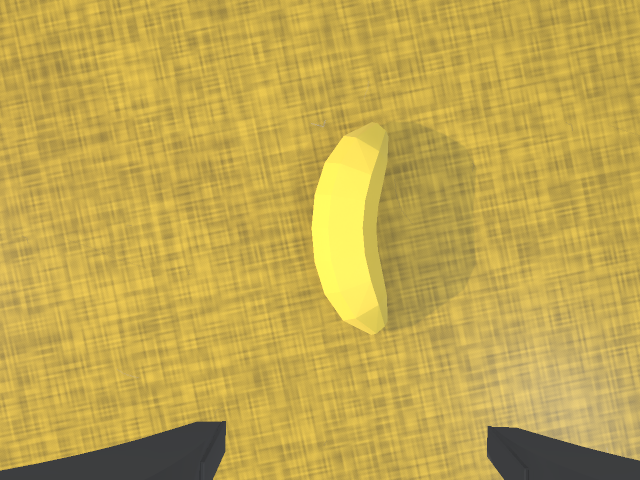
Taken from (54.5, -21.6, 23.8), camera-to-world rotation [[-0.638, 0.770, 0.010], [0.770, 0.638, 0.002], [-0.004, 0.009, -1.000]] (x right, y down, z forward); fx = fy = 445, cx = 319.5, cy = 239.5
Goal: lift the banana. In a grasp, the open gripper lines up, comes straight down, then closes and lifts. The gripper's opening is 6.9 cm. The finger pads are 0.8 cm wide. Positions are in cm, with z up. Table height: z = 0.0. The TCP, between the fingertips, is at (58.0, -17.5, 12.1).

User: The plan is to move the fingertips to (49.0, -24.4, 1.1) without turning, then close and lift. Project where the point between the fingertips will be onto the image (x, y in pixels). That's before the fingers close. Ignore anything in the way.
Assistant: (347, 119)

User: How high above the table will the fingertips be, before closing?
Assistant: 1.1 cm

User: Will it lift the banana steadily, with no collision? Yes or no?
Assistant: No

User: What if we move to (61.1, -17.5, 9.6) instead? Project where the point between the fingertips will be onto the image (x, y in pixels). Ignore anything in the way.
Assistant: (288, 477)

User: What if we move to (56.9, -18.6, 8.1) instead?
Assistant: (343, 344)
